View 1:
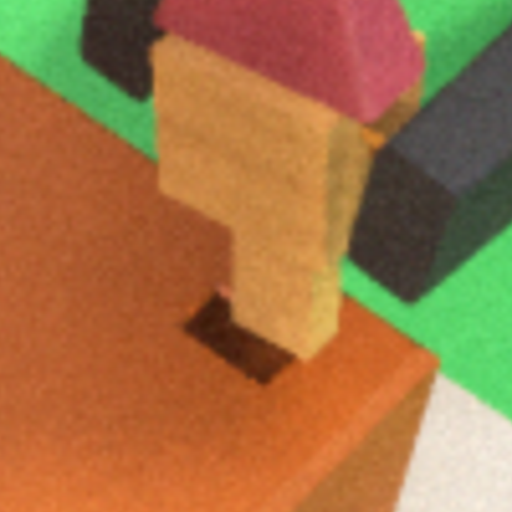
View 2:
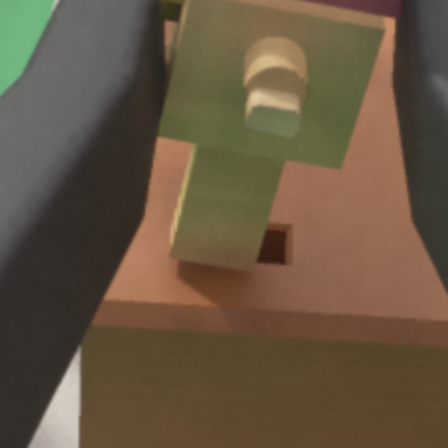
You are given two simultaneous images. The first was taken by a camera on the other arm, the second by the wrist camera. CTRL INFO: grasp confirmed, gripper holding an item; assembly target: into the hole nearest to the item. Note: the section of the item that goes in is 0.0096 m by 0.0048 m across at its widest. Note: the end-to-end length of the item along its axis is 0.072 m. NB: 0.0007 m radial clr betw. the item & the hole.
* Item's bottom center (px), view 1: (285, 328)
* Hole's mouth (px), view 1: (240, 334)
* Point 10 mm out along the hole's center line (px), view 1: (250, 272)
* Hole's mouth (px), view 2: (240, 241)
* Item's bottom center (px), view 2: (211, 251)
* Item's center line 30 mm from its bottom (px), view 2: (272, 27)
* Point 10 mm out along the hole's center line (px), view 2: (246, 170)
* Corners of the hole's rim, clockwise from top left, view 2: (195, 221), (287, 227), (287, 261), (191, 255)
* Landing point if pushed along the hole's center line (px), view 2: (210, 257)
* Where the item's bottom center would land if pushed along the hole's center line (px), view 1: (284, 333)

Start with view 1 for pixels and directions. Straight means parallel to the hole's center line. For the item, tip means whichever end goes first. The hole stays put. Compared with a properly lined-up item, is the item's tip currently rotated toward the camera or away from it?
The tip is rotated 5° toward the camera.

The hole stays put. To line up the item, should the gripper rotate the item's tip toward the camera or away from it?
Rotate the tip 5° away from the camera.

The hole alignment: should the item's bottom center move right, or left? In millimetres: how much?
Left, 4.4 mm

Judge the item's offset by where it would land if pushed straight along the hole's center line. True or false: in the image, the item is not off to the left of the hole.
True

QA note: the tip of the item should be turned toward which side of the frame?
Left

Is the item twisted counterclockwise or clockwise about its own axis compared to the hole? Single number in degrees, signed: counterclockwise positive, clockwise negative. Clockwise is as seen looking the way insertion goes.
2

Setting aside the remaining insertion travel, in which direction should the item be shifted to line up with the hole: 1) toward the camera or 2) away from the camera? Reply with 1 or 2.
1

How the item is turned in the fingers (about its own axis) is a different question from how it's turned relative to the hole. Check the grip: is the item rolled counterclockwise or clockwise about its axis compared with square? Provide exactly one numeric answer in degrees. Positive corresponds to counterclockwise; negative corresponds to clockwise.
2

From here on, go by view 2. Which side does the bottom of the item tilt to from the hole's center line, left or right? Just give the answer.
Left
